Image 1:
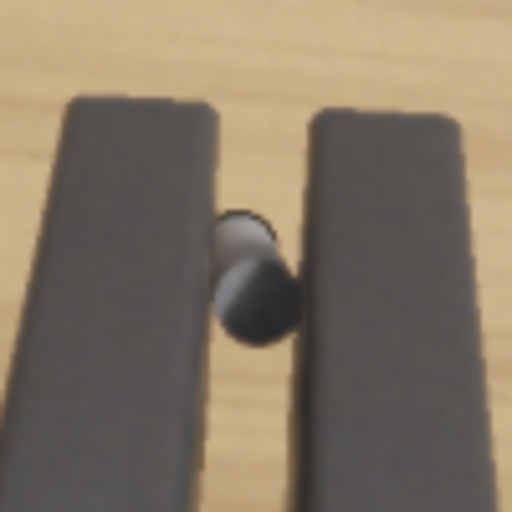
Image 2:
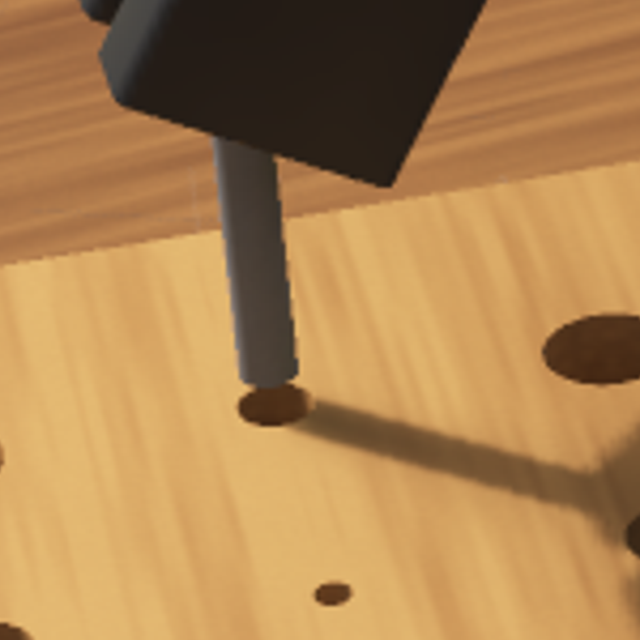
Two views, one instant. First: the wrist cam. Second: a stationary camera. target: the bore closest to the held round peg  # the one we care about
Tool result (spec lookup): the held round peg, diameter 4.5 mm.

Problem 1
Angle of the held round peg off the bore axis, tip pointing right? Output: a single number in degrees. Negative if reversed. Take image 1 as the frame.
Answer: -2
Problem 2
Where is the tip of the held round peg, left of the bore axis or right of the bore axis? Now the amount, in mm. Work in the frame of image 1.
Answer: 0.1 mm right
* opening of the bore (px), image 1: (238, 250)
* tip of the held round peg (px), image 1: (239, 250)
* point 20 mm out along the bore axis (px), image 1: (233, 273)
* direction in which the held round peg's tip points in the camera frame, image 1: [-0.10, -0.01, 1.00]
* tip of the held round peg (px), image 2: (268, 372)
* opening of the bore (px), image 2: (275, 405)
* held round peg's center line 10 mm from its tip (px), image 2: (255, 255)
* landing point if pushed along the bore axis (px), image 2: (272, 404)
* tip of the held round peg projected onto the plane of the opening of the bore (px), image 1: (240, 247)
